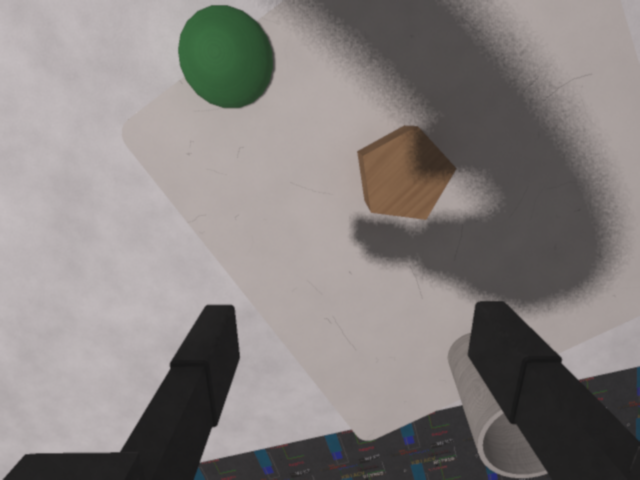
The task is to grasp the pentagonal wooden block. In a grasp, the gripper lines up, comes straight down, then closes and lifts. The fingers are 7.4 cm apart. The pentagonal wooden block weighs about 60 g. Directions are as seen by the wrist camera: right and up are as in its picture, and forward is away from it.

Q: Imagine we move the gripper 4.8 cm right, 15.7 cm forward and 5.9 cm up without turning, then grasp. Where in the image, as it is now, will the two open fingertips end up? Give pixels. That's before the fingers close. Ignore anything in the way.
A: [348, 201] and [443, 200]

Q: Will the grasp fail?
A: No.

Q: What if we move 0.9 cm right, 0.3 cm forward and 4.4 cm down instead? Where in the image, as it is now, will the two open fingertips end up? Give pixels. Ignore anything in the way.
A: [268, 464] and [494, 462]

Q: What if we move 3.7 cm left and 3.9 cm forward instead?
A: [174, 308] and [345, 306]

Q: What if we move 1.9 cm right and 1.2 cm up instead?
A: [298, 294] and [531, 291]

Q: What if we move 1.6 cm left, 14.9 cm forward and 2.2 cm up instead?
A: [263, 249] and [361, 248]
